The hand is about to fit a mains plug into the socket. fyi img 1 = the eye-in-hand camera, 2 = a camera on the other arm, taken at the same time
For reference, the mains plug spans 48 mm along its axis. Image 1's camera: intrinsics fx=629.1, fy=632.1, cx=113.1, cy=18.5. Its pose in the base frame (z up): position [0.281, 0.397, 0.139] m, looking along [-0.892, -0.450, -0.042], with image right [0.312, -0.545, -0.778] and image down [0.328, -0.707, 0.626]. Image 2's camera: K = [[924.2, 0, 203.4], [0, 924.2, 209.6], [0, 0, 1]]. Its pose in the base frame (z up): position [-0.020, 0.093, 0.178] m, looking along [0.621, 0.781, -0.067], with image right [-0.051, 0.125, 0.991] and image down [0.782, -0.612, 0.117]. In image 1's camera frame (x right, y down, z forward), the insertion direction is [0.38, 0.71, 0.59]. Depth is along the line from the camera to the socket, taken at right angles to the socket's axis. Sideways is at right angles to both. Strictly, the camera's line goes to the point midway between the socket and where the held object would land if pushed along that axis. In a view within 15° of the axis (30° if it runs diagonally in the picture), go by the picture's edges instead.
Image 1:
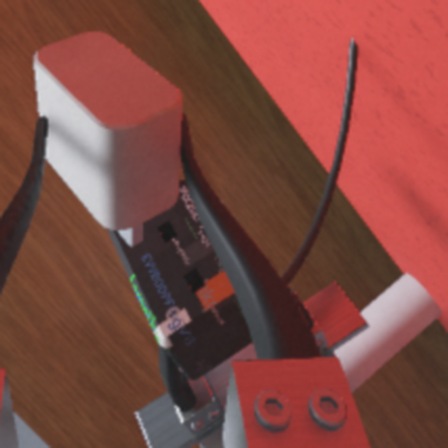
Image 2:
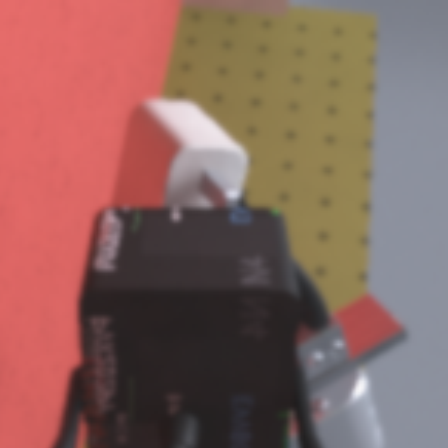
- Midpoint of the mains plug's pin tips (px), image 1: (109, 212)
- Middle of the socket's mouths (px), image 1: (180, 255)
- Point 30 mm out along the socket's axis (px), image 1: (150, 209)
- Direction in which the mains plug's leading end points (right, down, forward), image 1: [0.02, 0.87, 0.49]
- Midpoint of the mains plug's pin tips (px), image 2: (220, 242)
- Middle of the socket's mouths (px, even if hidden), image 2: (180, 328)
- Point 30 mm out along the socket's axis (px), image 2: (182, 252)
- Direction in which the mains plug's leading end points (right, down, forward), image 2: [0.40, 0.46, -0.79]
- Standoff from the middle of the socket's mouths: 52 mm
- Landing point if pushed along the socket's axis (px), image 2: (227, 368)
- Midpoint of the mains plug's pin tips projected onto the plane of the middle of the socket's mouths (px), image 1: (169, 295)
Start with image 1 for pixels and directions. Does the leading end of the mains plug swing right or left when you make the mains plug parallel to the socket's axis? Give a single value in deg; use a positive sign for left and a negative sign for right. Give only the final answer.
-23
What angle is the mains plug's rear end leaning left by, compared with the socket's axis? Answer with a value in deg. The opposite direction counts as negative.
-23
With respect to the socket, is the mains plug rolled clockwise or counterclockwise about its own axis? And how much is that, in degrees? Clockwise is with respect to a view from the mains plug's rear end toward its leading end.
Counterclockwise, 13°
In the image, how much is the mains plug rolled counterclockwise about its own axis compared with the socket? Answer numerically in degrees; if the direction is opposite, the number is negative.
13
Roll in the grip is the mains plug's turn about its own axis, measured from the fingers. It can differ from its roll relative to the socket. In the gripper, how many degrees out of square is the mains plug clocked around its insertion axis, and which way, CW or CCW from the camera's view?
32° CCW
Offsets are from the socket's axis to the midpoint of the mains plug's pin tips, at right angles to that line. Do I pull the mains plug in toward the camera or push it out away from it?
Push it out away from the camera, 9 mm.
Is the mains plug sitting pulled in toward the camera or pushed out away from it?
Pulled in toward the camera, 9 mm.
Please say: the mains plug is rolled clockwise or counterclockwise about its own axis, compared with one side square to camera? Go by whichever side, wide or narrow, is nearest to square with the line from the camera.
Counterclockwise
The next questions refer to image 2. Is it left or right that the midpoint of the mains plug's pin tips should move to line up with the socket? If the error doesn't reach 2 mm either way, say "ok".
Left
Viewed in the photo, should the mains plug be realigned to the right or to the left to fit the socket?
Left
